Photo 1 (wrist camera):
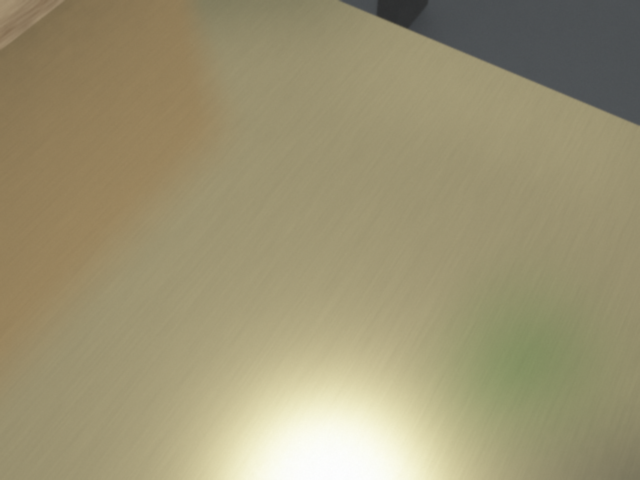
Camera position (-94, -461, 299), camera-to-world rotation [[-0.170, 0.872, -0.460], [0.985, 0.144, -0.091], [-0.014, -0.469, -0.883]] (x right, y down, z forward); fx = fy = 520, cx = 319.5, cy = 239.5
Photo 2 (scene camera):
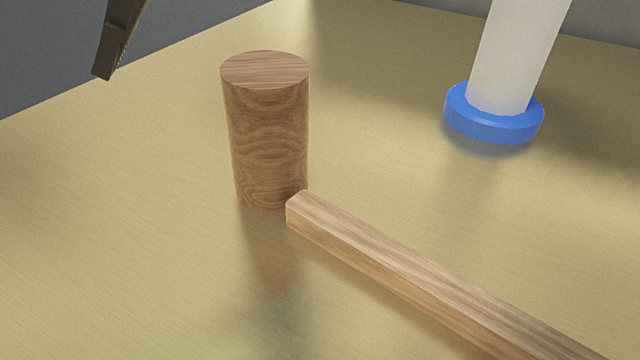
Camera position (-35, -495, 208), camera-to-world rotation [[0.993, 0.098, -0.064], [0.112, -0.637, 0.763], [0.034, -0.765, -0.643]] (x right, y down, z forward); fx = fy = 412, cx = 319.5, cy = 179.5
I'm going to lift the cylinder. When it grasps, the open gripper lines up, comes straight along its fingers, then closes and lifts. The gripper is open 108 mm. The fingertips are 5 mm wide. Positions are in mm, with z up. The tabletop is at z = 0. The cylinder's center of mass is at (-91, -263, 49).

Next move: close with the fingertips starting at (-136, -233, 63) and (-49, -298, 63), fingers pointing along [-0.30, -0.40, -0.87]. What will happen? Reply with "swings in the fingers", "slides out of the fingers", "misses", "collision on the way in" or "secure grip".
secure grip
